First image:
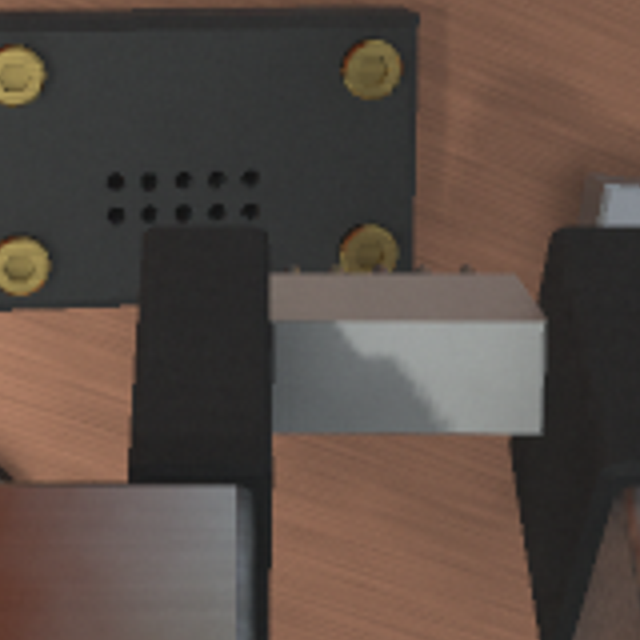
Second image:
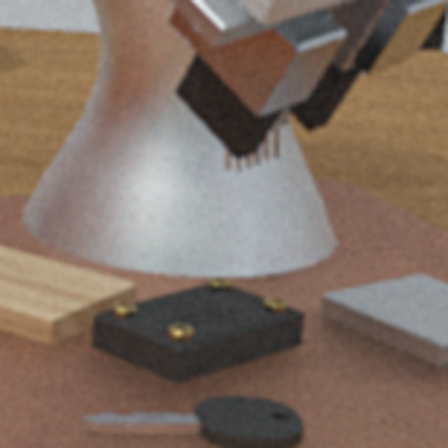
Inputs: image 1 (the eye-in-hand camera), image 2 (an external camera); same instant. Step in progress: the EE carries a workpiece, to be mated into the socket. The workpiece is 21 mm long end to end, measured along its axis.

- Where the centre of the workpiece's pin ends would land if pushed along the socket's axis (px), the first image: [297, 192]
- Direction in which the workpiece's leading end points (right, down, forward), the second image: [0.06, 0.91, 0.40]
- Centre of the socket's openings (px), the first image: [183, 197]
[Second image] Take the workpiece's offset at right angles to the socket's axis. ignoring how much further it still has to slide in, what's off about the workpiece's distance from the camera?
it's too far
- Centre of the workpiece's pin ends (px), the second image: [252, 163]
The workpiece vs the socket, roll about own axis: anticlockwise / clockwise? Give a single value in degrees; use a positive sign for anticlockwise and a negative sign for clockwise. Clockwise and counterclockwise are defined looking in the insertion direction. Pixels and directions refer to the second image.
0
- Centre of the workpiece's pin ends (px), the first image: [378, 293]
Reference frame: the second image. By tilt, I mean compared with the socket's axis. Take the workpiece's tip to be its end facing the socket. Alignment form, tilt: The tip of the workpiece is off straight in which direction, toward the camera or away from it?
The tip is off straight by 5° away from the camera.
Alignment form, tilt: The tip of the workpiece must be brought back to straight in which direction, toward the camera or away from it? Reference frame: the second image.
The tip must be brought back 5° toward the camera.
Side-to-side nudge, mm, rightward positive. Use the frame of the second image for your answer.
-7 mm
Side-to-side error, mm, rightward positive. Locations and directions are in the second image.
7 mm
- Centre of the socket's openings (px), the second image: [207, 315]
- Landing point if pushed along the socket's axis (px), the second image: [237, 306]
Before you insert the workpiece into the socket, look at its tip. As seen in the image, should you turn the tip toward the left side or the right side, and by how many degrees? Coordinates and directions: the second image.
The left side, 5 degrees
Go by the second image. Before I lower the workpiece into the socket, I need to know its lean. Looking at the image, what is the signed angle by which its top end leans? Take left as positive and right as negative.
5°
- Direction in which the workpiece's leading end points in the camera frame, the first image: [0.00, -0.18, 0.98]
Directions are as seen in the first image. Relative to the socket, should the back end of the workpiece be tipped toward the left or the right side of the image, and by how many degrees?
Toward the right side, 8 degrees
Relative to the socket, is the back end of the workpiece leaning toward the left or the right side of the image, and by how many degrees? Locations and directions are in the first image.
Toward the left side, 8 degrees
